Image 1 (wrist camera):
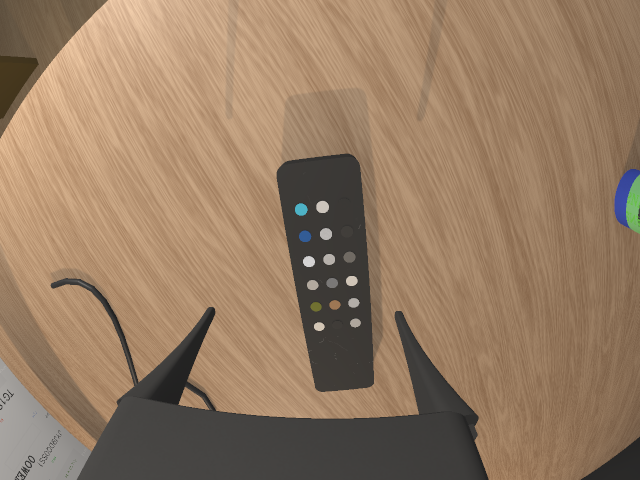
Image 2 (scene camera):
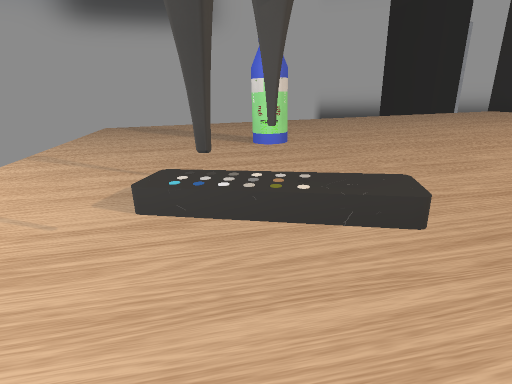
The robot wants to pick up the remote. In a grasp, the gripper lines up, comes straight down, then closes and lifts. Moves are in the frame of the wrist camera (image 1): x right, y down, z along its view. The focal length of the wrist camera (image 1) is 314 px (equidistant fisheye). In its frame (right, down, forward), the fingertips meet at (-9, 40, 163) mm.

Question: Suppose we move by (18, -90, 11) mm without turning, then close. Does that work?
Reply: No

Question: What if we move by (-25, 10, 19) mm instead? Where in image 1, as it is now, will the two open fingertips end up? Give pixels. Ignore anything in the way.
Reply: (188, 316) and (345, 323)
